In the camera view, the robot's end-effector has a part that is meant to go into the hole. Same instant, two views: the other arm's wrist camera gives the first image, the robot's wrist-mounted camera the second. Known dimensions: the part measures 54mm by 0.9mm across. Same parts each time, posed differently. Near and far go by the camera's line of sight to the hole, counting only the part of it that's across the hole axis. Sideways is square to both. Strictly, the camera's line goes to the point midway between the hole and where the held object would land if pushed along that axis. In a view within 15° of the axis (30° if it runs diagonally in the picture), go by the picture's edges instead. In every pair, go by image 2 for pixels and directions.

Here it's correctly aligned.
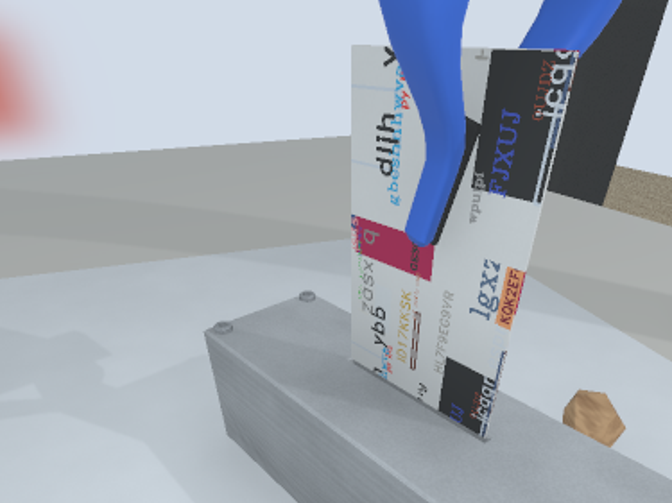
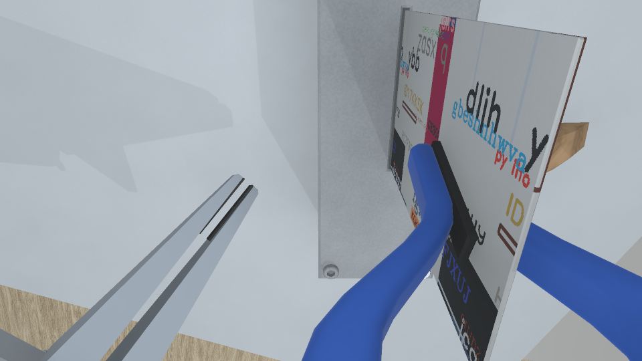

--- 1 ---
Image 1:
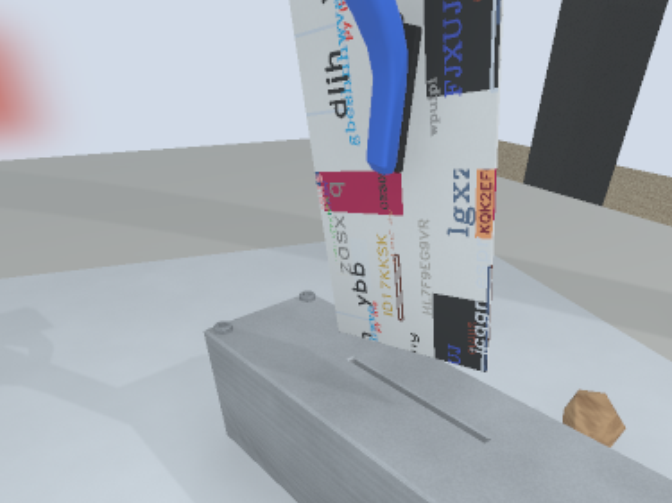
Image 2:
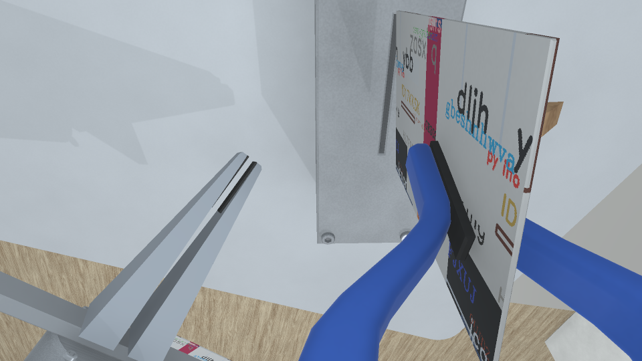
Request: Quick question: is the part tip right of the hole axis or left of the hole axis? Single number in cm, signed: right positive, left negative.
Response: 0.2
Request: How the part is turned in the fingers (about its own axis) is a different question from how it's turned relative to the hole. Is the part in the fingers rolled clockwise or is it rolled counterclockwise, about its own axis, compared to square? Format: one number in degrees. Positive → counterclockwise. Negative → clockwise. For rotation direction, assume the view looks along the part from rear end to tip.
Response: 5
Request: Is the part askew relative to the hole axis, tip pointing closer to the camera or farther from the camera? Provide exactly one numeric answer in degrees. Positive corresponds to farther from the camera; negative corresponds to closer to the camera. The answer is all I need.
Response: 8
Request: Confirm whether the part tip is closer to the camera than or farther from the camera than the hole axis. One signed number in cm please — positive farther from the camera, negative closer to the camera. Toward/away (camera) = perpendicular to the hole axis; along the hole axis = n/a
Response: -0.4

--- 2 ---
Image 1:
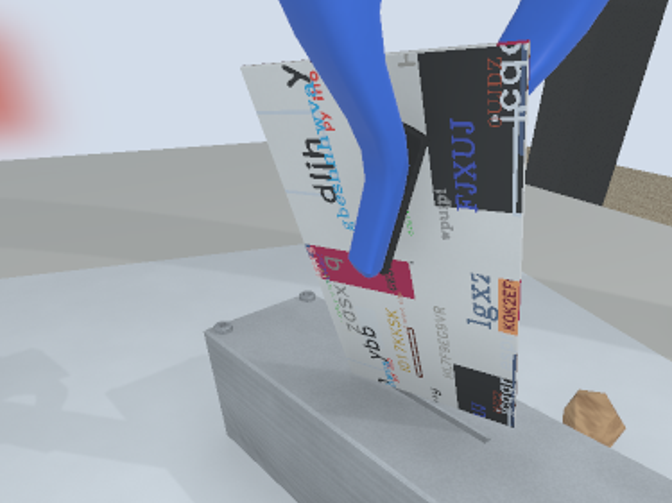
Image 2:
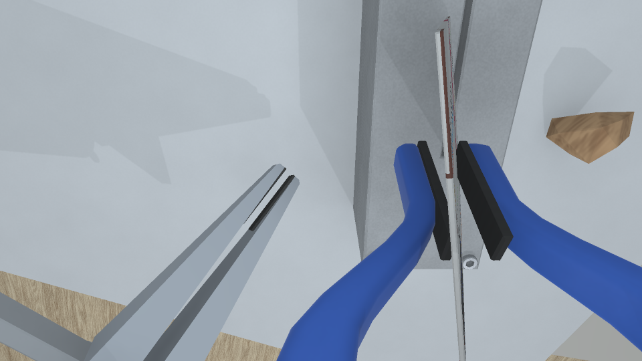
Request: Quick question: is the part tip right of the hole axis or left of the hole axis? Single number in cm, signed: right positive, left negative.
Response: -0.1
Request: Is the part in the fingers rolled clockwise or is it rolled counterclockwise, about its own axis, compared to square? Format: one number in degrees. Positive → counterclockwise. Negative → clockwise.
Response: 12
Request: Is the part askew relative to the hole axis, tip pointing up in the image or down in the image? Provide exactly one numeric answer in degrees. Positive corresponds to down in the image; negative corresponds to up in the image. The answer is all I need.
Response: 1
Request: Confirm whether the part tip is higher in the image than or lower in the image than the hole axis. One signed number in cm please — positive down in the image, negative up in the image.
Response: 0.6
